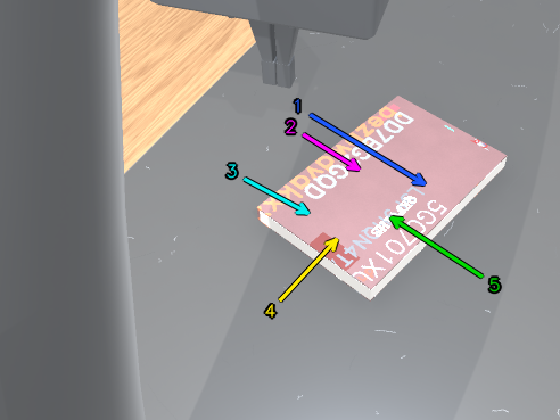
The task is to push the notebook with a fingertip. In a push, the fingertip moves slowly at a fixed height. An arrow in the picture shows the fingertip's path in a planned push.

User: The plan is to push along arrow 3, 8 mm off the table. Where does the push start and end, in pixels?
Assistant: From (245, 179) to (307, 212)

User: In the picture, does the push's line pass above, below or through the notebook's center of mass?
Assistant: Below it

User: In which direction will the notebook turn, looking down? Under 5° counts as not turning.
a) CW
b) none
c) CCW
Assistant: c
